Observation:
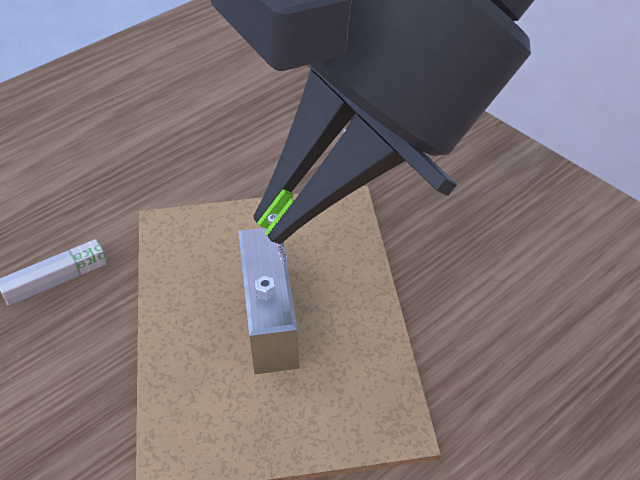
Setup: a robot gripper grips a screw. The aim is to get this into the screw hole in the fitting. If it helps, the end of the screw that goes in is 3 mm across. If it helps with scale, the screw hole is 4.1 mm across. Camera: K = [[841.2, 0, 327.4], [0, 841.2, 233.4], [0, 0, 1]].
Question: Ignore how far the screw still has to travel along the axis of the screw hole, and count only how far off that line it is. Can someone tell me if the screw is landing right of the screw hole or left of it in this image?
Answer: It's landing right of it.
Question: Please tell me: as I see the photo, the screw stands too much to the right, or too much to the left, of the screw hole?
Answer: Too much to the right
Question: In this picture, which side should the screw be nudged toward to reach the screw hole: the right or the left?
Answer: It should be nudged toward the left.
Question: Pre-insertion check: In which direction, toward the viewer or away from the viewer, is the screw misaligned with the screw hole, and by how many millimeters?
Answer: Away from the viewer, 5.1 mm
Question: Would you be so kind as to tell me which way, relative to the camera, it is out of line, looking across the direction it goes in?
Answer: Away from the camera
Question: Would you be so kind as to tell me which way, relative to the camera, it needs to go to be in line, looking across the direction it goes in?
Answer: Toward the camera
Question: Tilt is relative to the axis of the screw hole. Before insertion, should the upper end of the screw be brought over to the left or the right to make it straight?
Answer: right
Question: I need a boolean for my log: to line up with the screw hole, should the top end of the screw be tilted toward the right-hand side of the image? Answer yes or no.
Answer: yes
